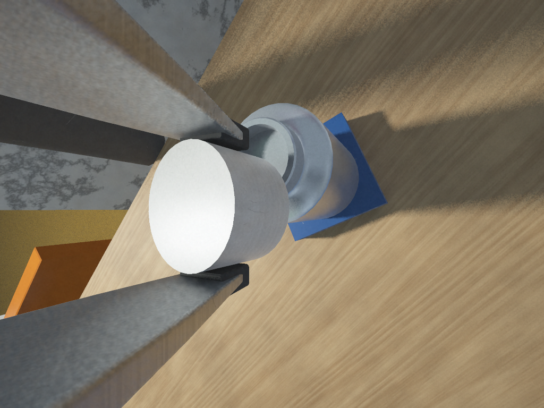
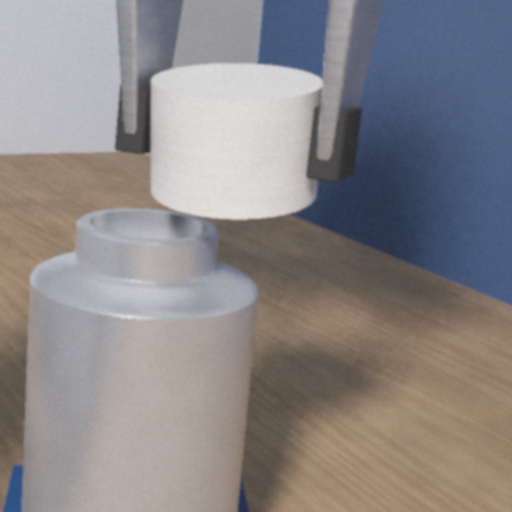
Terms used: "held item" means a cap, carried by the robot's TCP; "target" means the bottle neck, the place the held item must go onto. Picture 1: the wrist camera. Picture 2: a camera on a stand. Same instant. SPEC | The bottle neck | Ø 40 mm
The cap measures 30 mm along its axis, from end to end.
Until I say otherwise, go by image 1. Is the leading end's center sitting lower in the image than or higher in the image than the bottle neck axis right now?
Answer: lower
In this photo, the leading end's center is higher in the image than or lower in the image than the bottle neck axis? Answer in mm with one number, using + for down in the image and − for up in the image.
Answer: +23
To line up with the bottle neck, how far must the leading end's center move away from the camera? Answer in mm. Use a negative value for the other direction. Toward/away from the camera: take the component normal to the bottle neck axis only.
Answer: +6
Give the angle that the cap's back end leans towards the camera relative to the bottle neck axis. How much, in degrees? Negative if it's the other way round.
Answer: -7.5
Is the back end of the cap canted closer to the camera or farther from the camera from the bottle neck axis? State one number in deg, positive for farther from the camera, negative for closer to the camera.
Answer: +7.5
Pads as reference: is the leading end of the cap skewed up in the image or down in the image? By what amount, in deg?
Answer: down, 1.2°
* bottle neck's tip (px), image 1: [256, 158]
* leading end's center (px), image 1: [245, 207]
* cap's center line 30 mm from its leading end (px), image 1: [186, 206]
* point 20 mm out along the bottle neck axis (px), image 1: [231, 150]
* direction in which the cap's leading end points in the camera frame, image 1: [0.56, 0.02, 0.83]
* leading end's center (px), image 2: [233, 191]
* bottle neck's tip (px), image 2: [148, 224]
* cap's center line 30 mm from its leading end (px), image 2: [236, 82]
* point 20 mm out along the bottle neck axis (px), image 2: [152, 153]
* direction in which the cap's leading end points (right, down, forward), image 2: [0.01, 0.93, 0.36]
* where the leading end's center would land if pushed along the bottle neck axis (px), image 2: [229, 236]
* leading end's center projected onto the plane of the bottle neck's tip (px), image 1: [259, 207]
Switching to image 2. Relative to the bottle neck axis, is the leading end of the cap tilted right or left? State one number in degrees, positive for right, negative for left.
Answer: +3.4
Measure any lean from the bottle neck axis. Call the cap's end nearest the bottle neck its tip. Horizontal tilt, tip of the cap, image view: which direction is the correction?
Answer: Left
